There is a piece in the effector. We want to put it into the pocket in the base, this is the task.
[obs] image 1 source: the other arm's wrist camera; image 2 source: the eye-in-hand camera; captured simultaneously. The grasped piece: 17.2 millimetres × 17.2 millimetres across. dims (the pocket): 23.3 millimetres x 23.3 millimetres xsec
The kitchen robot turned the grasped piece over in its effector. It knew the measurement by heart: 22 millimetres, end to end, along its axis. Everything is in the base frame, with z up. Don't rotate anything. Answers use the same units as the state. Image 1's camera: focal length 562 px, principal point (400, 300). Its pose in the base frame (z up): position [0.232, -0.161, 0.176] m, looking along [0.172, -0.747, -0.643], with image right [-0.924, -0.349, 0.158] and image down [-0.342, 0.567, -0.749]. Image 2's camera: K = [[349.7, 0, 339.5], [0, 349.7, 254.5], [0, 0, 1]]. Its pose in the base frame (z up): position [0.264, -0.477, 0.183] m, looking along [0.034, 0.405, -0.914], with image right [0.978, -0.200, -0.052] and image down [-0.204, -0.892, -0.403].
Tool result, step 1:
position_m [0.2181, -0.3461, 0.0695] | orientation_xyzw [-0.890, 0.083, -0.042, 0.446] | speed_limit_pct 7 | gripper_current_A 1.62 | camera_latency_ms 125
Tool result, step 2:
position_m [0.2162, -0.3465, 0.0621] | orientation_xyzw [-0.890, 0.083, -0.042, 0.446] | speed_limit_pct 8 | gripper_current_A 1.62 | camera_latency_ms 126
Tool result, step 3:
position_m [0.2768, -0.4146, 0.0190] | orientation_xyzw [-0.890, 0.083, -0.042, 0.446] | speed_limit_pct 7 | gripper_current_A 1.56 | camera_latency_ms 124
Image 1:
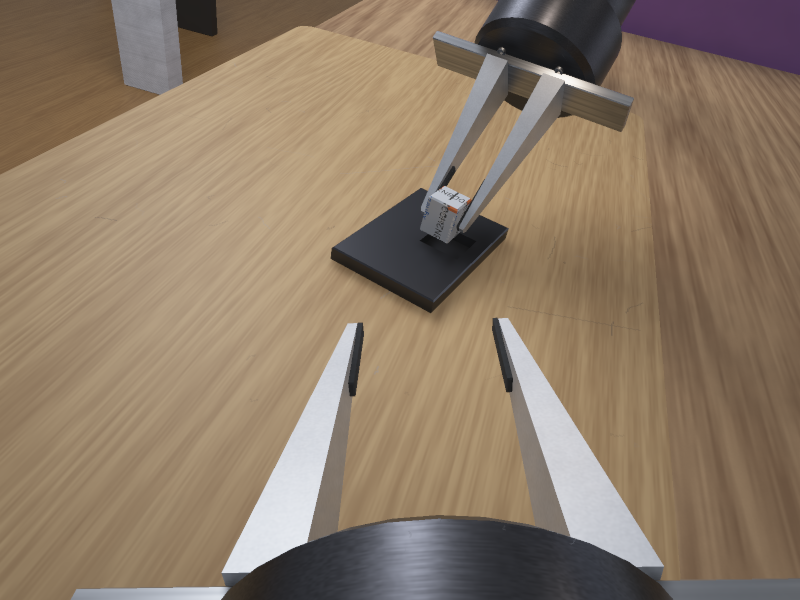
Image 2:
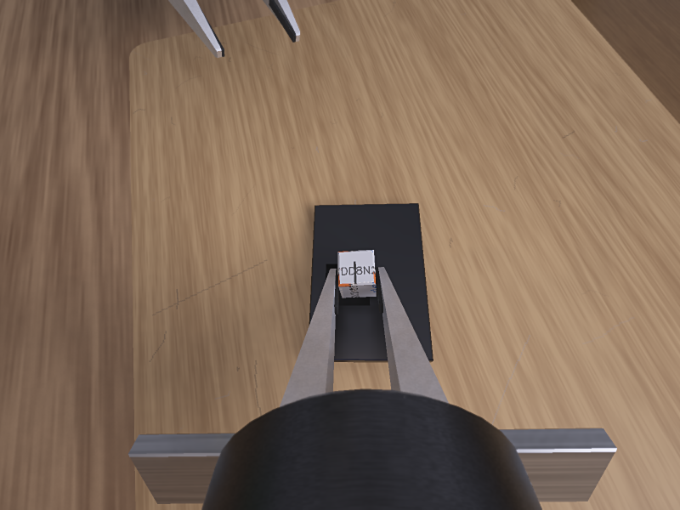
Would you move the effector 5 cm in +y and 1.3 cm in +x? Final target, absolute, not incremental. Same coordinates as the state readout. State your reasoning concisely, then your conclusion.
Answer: Now at [0.2768, -0.4146, 0.0190]
Move by [0.0130, 0.0500, 0.0000]
x: 0.2768 + 0.0130 = 0.2898
y: -0.4146 + 0.0500 = -0.3646
z: 0.0190 + 0.0000 = 0.0190
=> [0.2898, -0.3646, 0.0190]
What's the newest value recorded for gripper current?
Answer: 1.56 A
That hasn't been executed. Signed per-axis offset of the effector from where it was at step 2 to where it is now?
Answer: [0.0606, -0.0681, -0.0431]
